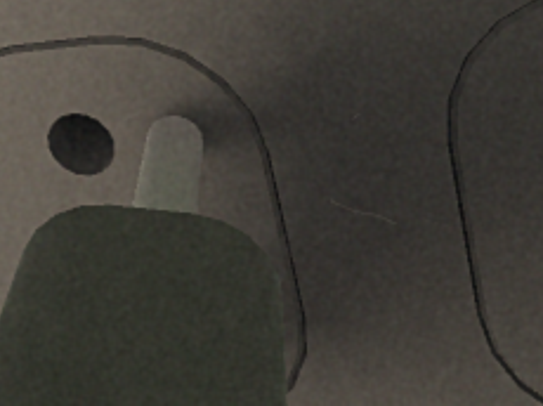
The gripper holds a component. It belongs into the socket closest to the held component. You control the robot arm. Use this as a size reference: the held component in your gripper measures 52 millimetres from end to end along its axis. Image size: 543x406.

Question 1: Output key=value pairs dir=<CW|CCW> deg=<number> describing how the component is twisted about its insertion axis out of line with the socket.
dir=CW deg=14
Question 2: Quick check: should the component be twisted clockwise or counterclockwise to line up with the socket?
counterclockwise
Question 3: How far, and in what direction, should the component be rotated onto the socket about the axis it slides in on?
14 degrees counterclockwise
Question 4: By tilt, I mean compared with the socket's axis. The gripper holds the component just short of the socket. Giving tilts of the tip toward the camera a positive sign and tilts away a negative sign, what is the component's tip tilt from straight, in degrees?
-2°
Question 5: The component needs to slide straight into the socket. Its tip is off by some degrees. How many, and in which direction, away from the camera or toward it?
2 degrees, away from the camera.
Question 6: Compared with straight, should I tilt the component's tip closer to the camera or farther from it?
Closer to the camera.
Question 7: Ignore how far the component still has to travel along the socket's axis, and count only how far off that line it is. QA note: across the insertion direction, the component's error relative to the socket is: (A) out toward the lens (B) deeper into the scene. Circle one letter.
A
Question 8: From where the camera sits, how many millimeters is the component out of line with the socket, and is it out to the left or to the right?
4.8 mm, to the right
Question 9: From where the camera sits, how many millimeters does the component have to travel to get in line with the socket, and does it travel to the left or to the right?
4.8 mm, to the left
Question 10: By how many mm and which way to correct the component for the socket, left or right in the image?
4.8 mm left
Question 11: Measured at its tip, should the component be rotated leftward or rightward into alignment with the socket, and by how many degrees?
Rightward, 5°
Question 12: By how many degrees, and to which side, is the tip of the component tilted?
5° to the left
